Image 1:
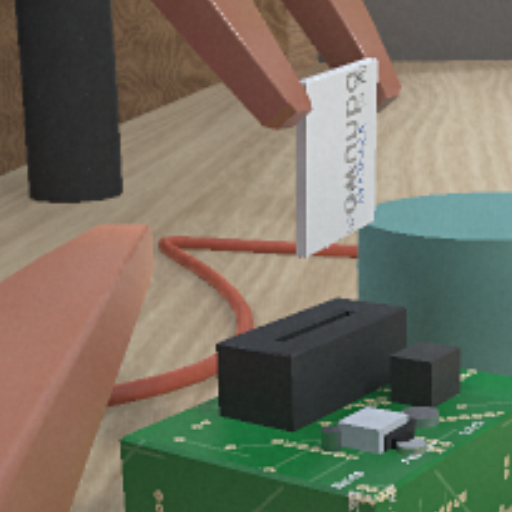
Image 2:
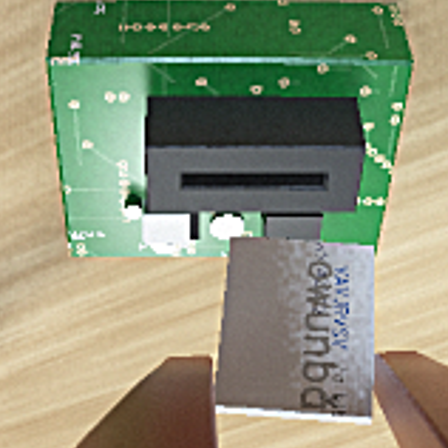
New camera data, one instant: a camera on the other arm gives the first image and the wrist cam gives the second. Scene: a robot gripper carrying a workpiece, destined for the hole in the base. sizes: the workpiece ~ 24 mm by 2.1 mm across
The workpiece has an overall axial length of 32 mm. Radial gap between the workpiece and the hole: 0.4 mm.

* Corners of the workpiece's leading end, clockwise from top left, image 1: (295, 256), (365, 219), (374, 221), (305, 258)
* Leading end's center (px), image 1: (336, 238)
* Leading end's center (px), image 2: (302, 243)
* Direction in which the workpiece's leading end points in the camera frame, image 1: [-0.01, 0.95, 0.31]
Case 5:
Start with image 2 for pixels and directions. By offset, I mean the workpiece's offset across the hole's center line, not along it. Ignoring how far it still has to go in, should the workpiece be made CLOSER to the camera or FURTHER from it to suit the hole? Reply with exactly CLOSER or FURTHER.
CLOSER
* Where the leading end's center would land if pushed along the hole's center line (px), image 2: (295, 182)
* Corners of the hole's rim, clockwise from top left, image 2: (183, 175), (324, 175), (323, 187), (183, 187)
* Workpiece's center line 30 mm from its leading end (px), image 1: (338, 80)
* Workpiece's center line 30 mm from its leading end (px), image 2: (293, 403)
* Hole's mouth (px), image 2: (254, 181)
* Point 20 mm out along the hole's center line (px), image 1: (313, 216)
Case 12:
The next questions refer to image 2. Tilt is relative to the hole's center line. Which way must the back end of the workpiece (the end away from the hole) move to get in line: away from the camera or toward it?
Toward it
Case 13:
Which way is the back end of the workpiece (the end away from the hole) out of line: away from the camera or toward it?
Away from the camera
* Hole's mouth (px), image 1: (315, 323)
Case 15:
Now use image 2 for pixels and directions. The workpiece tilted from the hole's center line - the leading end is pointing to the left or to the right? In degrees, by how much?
Right, 7 degrees
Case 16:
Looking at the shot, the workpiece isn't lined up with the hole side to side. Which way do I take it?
Left
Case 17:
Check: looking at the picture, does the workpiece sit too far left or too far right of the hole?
Too far right
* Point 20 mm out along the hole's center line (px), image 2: (260, 266)
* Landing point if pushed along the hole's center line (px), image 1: (338, 314)
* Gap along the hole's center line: 14.7 mm
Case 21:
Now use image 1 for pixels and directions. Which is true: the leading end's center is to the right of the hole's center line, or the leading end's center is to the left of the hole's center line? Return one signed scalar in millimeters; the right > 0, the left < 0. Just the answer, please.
+4.2
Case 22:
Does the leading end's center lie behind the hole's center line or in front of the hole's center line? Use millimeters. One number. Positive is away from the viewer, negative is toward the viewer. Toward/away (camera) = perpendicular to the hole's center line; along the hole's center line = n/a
+6.0
